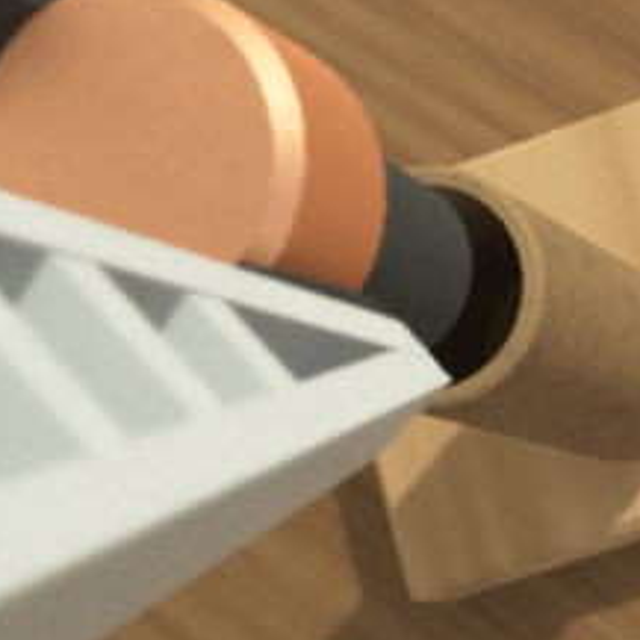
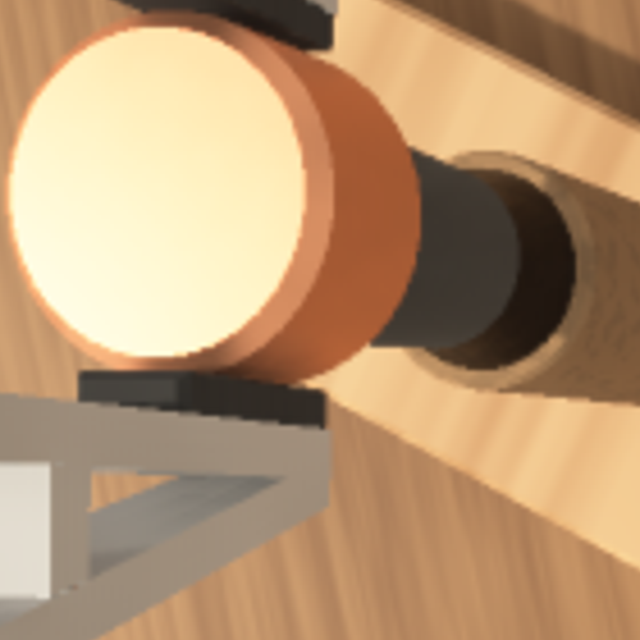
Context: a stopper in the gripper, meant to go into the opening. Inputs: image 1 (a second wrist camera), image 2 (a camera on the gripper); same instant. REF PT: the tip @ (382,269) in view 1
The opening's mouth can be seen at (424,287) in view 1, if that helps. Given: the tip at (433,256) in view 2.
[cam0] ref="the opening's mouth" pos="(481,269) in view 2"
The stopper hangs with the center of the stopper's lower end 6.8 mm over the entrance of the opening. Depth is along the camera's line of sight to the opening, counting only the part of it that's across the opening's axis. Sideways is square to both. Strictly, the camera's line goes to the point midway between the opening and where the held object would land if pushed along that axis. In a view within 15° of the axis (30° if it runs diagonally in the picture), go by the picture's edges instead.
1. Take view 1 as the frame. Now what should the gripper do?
It's lined up and straight, so push it straight in.
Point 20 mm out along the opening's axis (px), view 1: (279,228)
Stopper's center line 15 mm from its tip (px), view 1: (265,221)
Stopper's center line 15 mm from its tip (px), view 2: (310,228)
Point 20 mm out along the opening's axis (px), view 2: (328,232)
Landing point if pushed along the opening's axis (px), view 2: (480,268)
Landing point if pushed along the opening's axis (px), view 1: (425,287)
